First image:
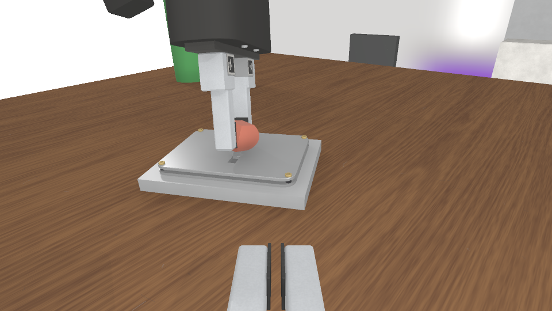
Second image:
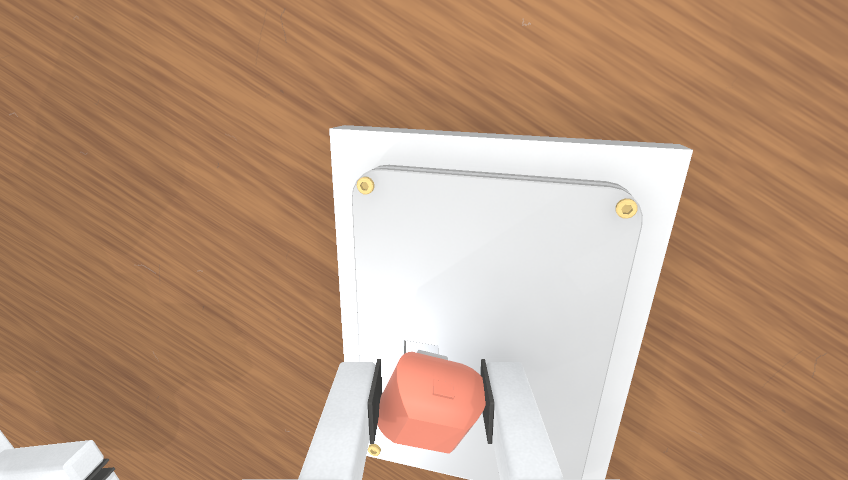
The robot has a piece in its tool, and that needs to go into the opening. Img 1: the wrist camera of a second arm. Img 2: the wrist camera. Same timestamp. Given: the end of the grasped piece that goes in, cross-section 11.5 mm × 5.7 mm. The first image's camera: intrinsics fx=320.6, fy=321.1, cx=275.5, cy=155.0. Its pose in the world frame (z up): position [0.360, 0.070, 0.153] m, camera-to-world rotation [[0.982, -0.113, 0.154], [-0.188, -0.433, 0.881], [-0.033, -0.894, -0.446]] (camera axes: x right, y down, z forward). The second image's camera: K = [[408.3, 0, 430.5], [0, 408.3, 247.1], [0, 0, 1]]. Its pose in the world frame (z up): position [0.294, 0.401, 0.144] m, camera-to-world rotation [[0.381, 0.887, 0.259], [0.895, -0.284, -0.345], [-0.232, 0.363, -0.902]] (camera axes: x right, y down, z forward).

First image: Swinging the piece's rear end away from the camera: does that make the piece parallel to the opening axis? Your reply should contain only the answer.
No

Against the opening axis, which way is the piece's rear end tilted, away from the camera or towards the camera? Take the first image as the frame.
Away

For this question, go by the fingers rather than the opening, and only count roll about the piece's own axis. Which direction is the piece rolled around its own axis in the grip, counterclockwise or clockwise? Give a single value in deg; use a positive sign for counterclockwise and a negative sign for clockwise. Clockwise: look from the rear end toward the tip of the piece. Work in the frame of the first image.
-20

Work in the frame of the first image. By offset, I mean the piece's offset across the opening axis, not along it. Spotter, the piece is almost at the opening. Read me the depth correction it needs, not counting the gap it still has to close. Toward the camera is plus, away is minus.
+4.3 mm

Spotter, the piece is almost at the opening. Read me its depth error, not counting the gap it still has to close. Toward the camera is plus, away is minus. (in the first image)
-4.3 mm

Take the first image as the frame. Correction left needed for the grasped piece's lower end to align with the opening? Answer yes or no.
Yes

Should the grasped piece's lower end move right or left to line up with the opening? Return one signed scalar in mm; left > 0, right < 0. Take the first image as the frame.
1.2

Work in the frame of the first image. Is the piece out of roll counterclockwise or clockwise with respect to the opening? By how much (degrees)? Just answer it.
20° clockwise

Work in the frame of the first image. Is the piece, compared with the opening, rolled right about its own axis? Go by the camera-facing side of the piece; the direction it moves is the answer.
No

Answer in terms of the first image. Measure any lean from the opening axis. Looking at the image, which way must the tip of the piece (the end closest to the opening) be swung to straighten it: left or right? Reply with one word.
right

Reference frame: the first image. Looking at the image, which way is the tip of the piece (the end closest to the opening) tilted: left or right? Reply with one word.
left
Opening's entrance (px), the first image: (233, 159)
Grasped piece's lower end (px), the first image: (234, 154)
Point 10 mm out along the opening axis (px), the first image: (232, 149)
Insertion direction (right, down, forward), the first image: [0.03, 0.89, 0.45]
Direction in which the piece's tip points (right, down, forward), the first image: [-0.25, 0.93, 0.27]
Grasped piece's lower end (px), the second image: (430, 357)
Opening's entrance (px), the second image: (420, 351)
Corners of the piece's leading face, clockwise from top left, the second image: (418, 349), (446, 356), (441, 365), (413, 358)
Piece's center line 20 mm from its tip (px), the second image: (430, 407)
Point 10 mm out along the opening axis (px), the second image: (413, 368)
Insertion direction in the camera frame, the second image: [0.23, -0.36, 0.90]
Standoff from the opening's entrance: 3.3 mm
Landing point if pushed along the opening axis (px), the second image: (432, 352)
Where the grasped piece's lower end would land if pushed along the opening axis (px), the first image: (234, 157)
